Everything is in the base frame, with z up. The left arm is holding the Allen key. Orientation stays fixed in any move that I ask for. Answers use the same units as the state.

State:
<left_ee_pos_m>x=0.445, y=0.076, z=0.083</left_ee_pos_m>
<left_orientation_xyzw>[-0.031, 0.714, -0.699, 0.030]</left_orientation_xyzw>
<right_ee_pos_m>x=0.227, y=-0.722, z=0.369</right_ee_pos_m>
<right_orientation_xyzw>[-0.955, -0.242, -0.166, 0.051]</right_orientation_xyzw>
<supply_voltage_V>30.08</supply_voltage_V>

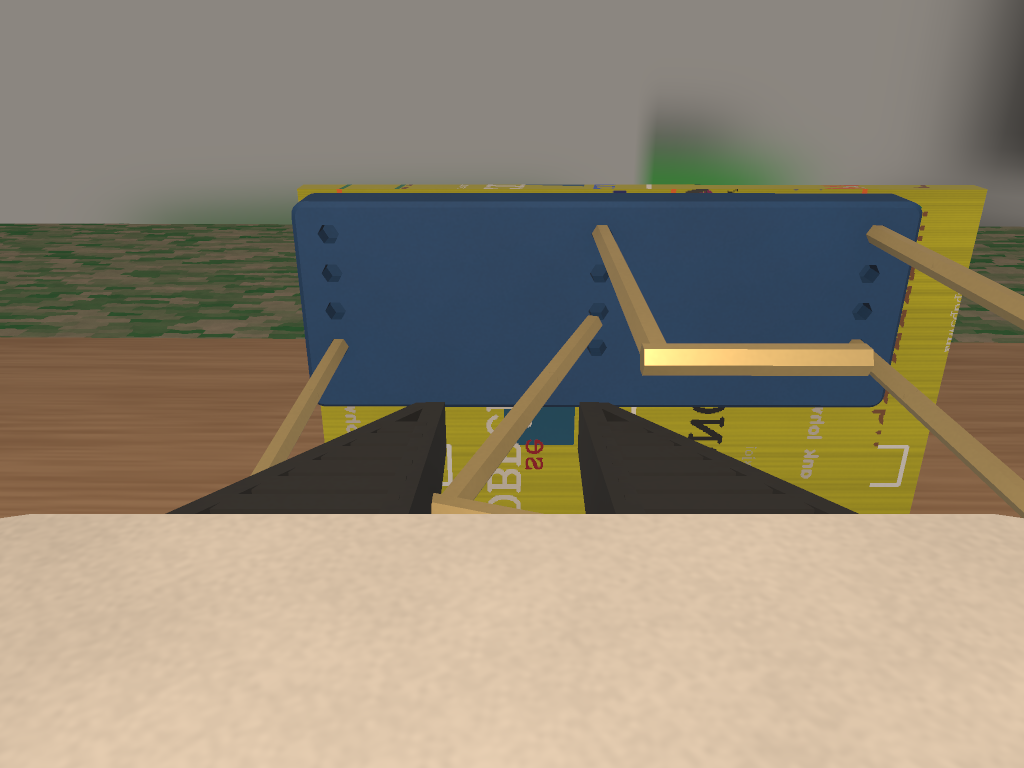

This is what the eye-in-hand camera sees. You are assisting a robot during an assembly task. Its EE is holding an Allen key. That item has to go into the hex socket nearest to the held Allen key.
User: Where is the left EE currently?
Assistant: x=0.445, y=0.076, z=0.083
